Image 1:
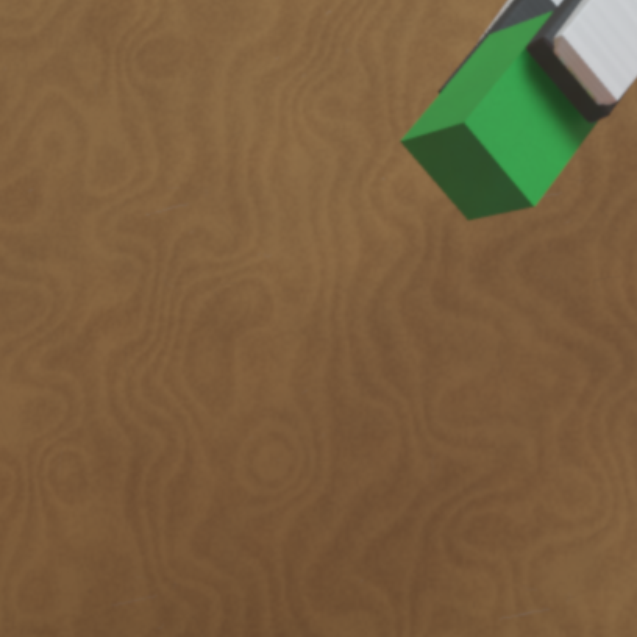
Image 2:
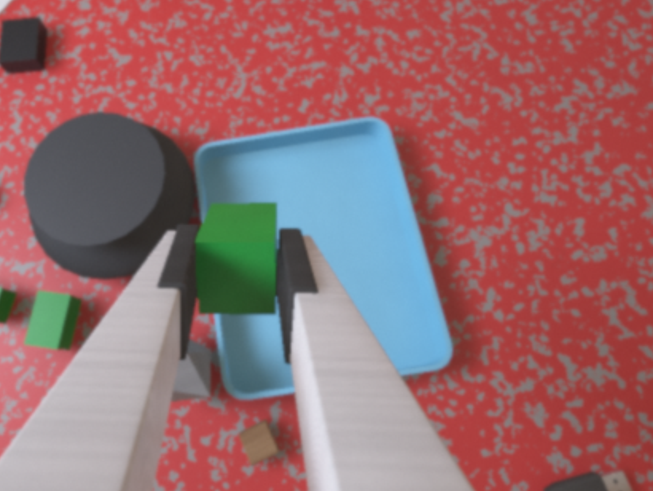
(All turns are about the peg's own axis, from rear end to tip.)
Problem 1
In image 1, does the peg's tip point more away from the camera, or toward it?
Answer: toward

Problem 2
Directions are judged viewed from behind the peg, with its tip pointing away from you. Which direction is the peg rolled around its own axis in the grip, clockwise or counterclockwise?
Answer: counterclockwise

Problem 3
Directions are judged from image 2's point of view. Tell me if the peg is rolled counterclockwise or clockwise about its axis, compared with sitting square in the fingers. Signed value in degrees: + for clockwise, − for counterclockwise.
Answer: -4

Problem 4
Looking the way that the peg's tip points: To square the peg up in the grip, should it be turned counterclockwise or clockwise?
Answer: clockwise
